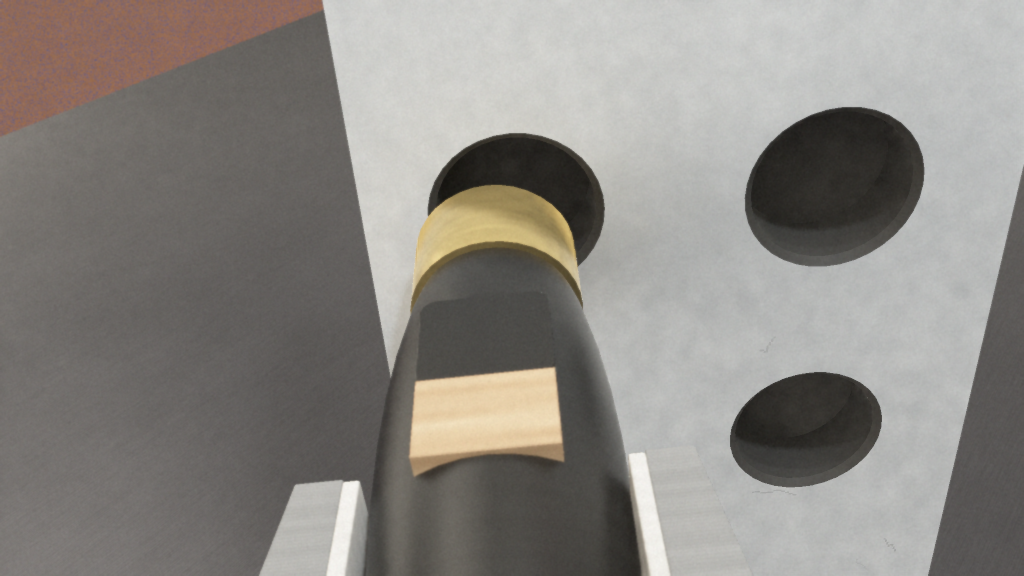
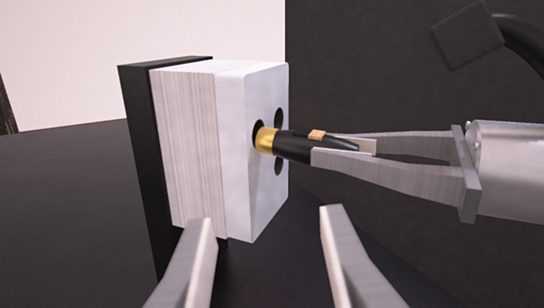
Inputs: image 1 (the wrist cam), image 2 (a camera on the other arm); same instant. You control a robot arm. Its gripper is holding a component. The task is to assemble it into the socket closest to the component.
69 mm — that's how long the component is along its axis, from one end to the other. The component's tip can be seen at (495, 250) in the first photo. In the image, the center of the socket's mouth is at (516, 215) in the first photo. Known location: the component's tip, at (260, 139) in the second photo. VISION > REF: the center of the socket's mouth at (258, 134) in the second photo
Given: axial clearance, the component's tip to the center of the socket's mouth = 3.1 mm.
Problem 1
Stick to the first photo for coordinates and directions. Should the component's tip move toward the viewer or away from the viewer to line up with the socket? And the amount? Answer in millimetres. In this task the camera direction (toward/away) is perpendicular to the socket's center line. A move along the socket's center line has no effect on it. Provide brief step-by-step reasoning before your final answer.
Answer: The first photo: tip at (495, 250), socket at (516, 215)
The second photo: tip at (260, 139), socket at (258, 134)
Let g be the gap along the axis, d the offset away from the first photo's camera, and s the offset to the right in the first photo
s ≈ -2.7 mm
In the first photo it looks 4.2 mm out along the axis: 0.48 g + 0.88 d + 0.02 s = 4.2
In the second photo it looks 2.1 mm out along the axis: 0.91 g + 0.12 d + 0.4 s = 2.1
Solving: g = 3.1 mm, d = 3.2 mm
Answer: 3.2 mm toward
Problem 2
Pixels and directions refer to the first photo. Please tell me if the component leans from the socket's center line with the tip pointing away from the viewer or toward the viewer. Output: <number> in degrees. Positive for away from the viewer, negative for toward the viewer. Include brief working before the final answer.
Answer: If it were straight, the component would be seen about 30° from end-on
It's seen about 33° from end-on
Its back end leans 33 - 30 = 3° away from the viewer, so its tip points toward the viewer
Answer: -3
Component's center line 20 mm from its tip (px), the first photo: (498, 354)
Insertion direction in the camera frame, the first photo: [-0.03, -0.54, 0.84]
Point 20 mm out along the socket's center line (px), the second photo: (284, 137)
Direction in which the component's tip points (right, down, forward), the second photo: [-0.92, -0.18, 0.35]
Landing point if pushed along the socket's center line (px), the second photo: (257, 139)
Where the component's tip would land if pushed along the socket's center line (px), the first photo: (495, 238)
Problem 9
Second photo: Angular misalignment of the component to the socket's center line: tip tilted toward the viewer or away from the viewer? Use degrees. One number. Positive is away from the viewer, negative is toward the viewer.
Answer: -1
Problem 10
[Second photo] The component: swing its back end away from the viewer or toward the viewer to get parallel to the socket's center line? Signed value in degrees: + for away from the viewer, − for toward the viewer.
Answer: -1
